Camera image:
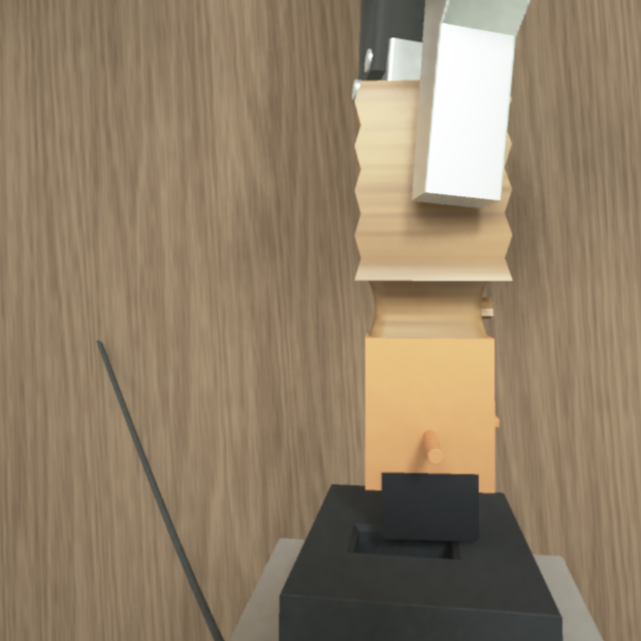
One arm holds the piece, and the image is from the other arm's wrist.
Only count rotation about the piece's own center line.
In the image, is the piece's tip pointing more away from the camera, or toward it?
Away

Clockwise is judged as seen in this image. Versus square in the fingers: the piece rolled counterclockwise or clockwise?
Clockwise

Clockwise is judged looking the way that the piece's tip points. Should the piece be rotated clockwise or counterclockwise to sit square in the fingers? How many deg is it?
Counterclockwise, 13.4 degrees
